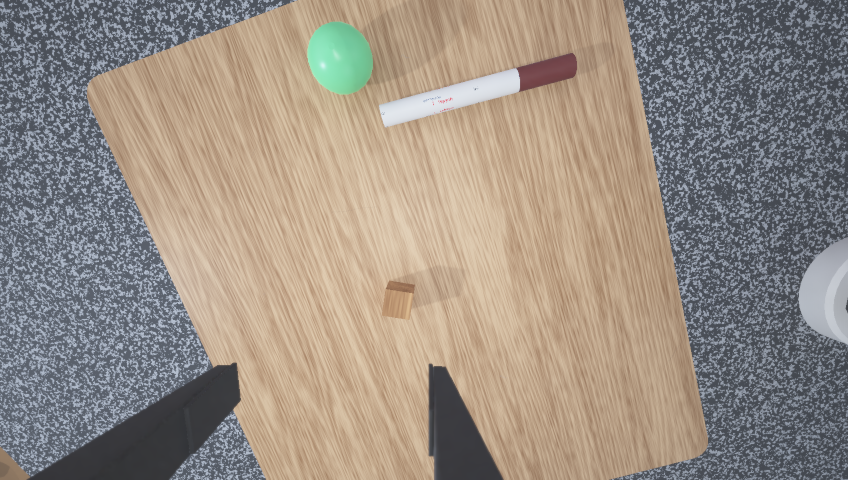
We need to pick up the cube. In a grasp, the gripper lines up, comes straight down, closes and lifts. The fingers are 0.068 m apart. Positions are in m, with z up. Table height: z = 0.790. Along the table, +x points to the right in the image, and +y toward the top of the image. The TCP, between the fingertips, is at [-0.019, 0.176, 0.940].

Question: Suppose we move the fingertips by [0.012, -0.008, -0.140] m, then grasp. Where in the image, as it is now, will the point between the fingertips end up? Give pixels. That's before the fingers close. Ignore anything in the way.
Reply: [401, 283]

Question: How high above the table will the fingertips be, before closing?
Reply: 0.011 m

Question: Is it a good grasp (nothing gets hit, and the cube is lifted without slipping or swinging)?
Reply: Yes.
